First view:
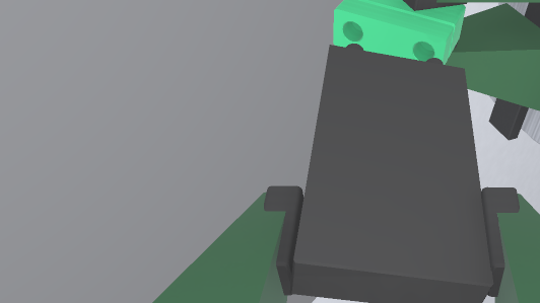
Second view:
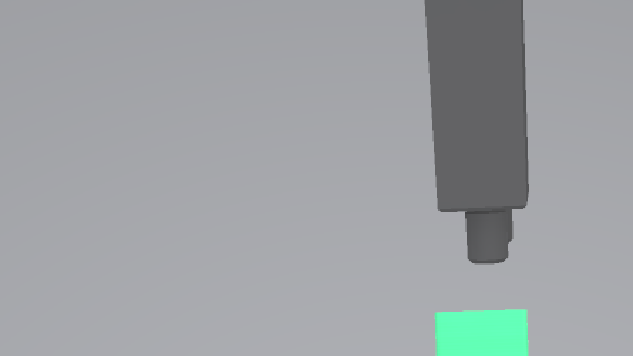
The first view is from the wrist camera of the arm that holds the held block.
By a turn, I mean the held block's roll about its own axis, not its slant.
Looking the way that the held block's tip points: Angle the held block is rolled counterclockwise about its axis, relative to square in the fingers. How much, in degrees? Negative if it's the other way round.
-11

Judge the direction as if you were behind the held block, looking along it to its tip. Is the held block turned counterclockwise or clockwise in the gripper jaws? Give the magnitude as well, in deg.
11° clockwise

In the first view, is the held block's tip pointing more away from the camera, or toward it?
away

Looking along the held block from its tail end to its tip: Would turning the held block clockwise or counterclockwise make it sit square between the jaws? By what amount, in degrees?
11° counterclockwise

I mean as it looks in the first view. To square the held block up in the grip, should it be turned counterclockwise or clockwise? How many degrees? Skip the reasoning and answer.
11° counterclockwise
